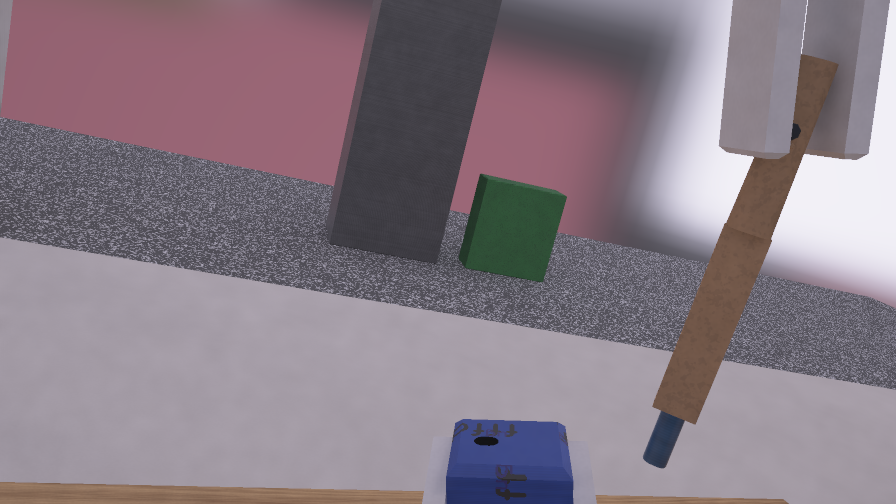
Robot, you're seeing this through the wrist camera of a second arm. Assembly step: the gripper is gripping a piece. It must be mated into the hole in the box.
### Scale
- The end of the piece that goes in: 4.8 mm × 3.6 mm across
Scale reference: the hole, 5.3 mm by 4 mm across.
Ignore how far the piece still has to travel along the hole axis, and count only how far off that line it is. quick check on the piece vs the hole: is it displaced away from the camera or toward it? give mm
toward the camera, 5 mm

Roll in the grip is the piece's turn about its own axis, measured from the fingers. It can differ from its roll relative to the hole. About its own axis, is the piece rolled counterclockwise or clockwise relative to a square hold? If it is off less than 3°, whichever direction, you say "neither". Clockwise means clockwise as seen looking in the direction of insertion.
Clockwise

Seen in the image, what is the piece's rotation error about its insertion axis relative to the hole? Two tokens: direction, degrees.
clockwise 16

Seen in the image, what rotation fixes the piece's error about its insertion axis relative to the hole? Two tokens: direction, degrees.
anticlockwise 16

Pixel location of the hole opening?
[486, 441]

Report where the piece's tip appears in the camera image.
[654, 462]

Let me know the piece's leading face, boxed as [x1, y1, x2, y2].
[642, 455, 665, 468]

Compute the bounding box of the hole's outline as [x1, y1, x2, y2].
[474, 436, 498, 445]

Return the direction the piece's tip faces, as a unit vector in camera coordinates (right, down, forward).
[-0.28, 0.93, 0.25]

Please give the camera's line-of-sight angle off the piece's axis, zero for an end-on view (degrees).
66

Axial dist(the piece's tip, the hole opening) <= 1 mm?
Yes

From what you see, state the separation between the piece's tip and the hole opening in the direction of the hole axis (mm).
1

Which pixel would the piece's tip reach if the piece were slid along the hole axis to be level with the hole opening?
[653, 465]
